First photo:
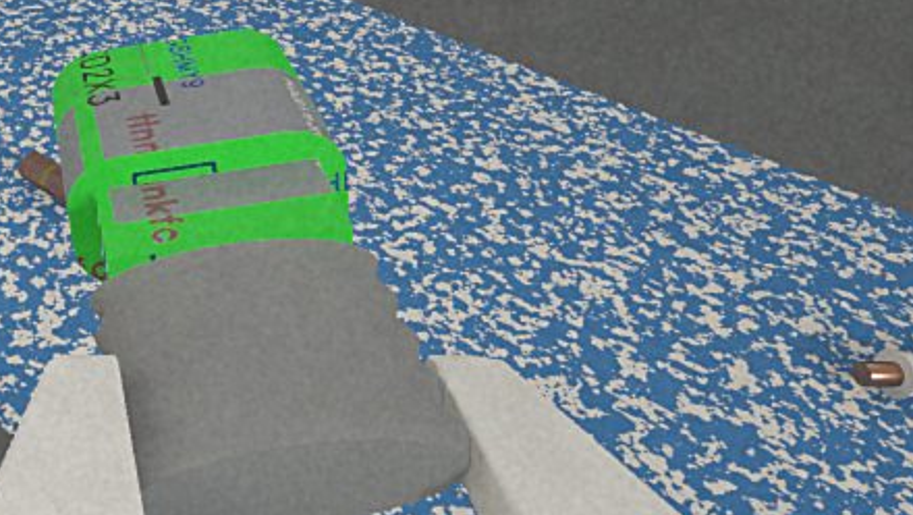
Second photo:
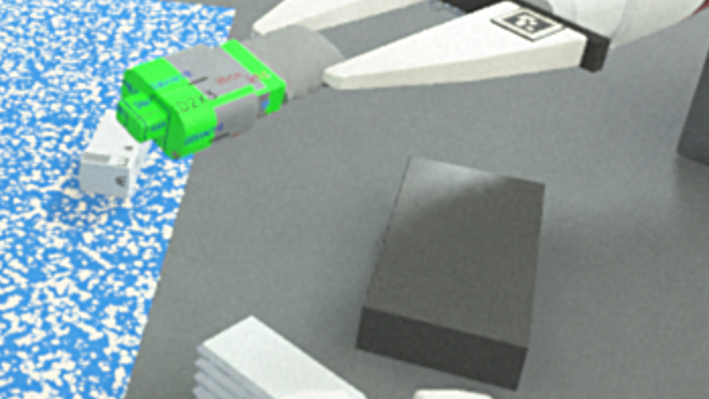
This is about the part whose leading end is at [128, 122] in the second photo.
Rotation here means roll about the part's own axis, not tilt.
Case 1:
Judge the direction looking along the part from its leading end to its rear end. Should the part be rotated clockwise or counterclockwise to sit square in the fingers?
Counterclockwise
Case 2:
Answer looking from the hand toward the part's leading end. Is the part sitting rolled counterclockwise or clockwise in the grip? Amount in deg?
Counterclockwise, 10 deg
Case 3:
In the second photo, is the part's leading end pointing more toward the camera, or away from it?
Toward
